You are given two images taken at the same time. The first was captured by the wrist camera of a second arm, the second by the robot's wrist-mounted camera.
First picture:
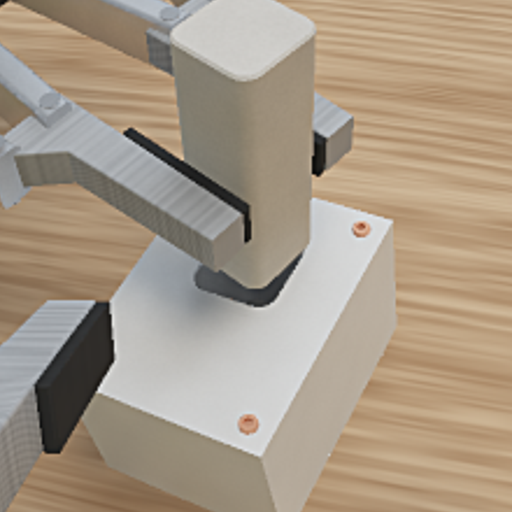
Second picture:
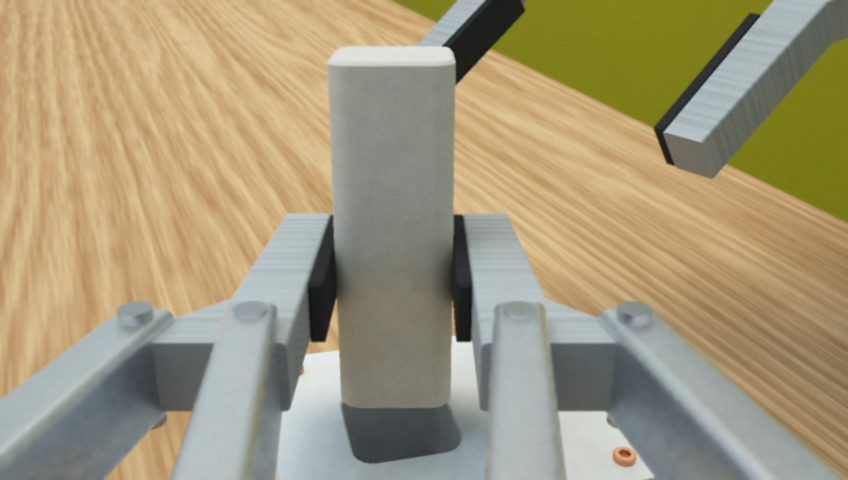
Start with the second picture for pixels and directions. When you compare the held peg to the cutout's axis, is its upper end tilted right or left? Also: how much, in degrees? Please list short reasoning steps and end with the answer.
Bottom at x=397, y=380
50 mm back along its center line: x=393, y=120
If it were straight, that would be at x=397, y=130
The difference has a component of 4.5 px left
At about 6.07 px/mm, that's 4.5 / 6.07 = 0.7 mm
Its upper end leans asin(0.7 / 50) = 1° that way, so its bottom points right
Answer: left, 1°
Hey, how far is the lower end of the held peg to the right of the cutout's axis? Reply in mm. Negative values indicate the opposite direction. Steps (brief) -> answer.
Bottom at x=397, y=380, cutout at x=399, y=420
Gap along the axis ≈ 7.8 mm
Pushed straight in, it lands at x=396, y=413
Its miss has a component of 2.9 px left
Scale that way ≈ 5.17 px/mm
Offset = 2.9 / 5.17 = 0.6 mm
Answer: -0.6
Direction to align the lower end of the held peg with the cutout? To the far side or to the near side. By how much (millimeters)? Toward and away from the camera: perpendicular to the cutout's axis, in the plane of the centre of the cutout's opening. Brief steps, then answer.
The second picture: bottom at x=397, y=380, cutout at x=399, y=420
The first picture: bottom at x=252, y=243, cutout at x=248, y=263
Let g be the gap along the axis, d the offset away from the second picture's camera, and s the offset to the right in the second picture
s ≈ -0.6 mm
In the second picture it looks 7.3 mm out along the axis: 0.77 g + 0.64 d = 7.3
In the first picture it looks 4.2 mm out along the axis: 0.65 g - 0.58 d - 0.49 s = 4.2
Solving: g = 7.8 mm, d = 2.0 mm
Answer: near side, 2.0 mm
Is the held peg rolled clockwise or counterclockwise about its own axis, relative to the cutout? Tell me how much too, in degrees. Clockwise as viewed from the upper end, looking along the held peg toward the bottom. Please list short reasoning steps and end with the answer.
Across its bottom, its midline runs from x=347, y=380 to x=446, y=380
Matched to the cutout, that would run from x=347, y=386 to x=445, y=374
So it's rolled about 14° clockwise
Answer: clockwise, 14°
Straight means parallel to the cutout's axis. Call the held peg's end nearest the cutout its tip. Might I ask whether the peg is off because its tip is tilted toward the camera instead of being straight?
Yes
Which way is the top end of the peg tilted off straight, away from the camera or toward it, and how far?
Away from the camera, 7 degrees
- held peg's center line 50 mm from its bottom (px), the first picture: x=244, y=75
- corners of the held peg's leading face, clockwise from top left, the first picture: x=191, y=247, x=249, y=196, x=313, y=239, x=256, y=293
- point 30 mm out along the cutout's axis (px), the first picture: x=228, y=169
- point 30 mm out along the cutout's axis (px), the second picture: x=400, y=285
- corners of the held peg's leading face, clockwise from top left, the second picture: x=351, y=356, x=445, y=356, x=448, y=407, x=342, y=407
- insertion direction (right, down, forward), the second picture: [-0.02, 0.89, 0.46]
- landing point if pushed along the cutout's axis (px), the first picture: x=257, y=265
